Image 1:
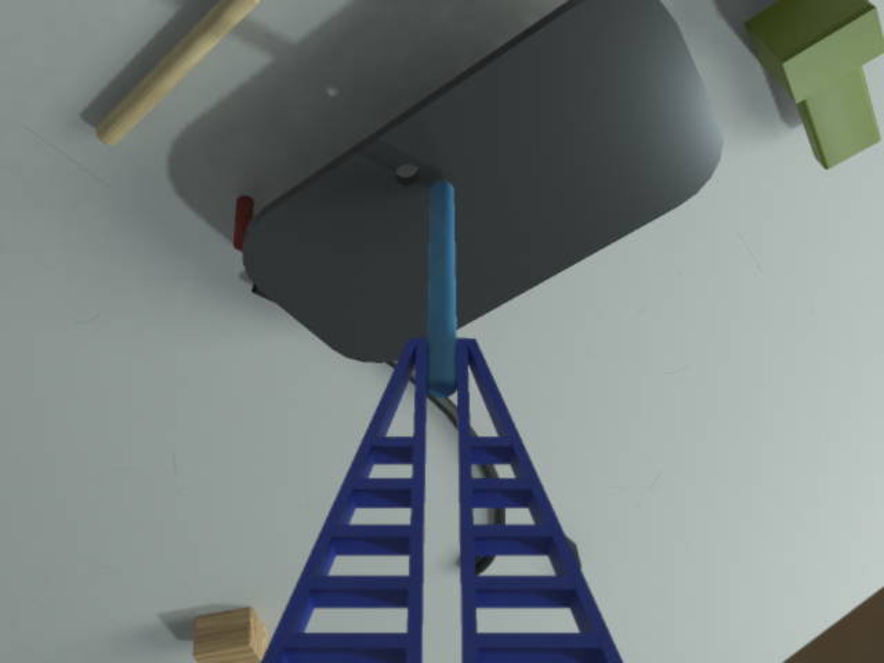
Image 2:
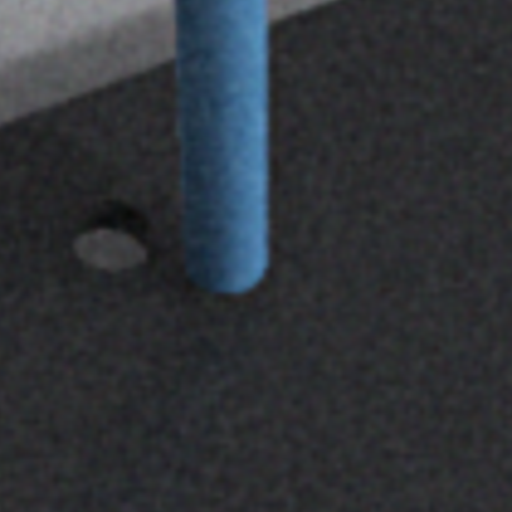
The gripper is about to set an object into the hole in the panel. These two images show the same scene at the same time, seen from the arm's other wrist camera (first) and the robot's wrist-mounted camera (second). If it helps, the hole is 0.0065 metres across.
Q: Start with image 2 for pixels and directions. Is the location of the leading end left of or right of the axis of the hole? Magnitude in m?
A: Right, 0.0088 m
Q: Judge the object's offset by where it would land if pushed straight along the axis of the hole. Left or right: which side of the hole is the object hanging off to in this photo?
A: right
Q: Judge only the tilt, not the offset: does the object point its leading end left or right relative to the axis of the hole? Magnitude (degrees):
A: Right, 8°
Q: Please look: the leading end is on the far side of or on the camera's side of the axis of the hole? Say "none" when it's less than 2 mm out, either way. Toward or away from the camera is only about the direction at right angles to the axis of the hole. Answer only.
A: Camera's side
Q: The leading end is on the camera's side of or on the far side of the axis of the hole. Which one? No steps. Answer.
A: Camera's side
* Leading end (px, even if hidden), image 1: [442, 189]
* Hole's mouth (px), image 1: [407, 175]
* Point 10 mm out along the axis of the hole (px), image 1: [411, 198]
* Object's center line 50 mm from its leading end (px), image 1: [442, 326]
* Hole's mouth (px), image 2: [111, 234]
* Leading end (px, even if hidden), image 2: [225, 264]
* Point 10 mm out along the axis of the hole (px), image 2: [124, 154]
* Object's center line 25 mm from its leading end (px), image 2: [220, 45]
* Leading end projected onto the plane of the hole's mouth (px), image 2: [221, 283]
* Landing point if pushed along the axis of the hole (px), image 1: [440, 183]
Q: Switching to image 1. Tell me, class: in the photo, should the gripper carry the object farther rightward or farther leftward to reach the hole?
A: It should carry it farther leftward.
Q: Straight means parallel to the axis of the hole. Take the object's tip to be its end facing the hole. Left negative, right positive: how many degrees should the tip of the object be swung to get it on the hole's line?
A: -8°
